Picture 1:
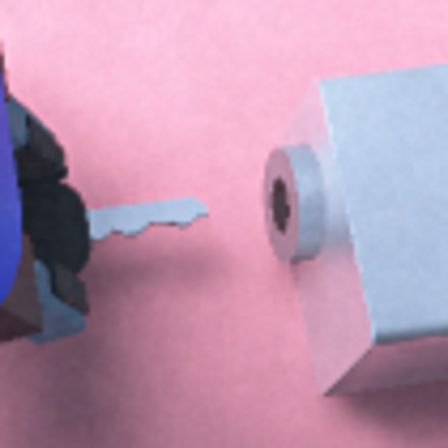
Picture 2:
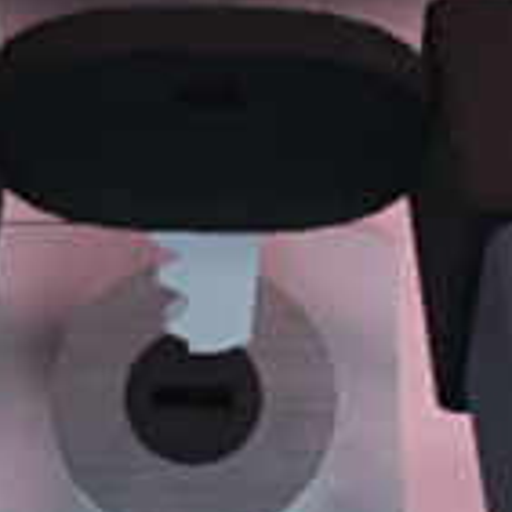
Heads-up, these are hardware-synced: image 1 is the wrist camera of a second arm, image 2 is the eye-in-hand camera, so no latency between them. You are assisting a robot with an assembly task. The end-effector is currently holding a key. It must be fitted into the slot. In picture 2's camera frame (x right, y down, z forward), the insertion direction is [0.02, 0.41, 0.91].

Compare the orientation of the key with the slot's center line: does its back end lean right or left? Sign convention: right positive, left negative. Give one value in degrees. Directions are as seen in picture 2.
1

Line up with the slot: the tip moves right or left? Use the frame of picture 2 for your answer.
left

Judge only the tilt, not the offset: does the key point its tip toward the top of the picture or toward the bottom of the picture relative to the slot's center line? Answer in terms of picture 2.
down

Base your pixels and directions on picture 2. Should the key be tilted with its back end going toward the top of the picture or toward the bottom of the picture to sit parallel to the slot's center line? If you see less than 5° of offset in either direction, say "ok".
ok
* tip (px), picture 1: (206, 211)
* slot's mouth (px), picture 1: (280, 205)
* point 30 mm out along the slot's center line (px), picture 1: (163, 221)
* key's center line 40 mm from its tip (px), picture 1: (50, 231)
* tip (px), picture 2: (203, 340)
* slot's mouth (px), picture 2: (193, 396)
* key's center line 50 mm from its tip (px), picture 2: (207, 92)
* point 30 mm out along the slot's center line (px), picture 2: (185, 308)
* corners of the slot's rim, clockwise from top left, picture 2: (151, 384), (235, 385), (234, 408), (151, 407)
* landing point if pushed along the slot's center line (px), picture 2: (206, 391)
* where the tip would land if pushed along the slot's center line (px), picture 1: (278, 201)
